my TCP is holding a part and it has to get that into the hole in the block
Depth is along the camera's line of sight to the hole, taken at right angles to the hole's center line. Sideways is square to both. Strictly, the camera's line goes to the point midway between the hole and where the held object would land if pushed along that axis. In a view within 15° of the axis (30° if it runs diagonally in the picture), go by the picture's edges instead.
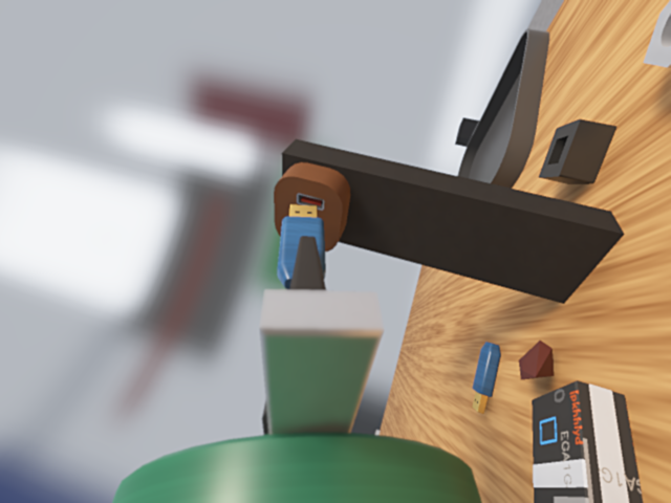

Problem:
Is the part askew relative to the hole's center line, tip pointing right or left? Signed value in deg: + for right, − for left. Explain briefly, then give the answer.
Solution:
Tip at (303, 209)
10 mm back along its center line: (303, 222)
If it were straight, that would be at (295, 221)
The difference has a component of 7.1 px right
At about 2.31 px/mm, that's 7.1 / 2.31 = 3.1 mm
Its rear end leans asin(3.1 / 10) = 18° that way, so its tip points left
Answer: -18
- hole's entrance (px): (310, 201)
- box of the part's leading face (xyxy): [290, 204, 316, 213]
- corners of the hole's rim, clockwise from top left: (298, 194), (323, 200), (322, 209), (298, 202)
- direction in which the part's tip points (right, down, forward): [-0.05, -0.67, 0.74]
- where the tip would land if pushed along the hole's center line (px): (308, 201)
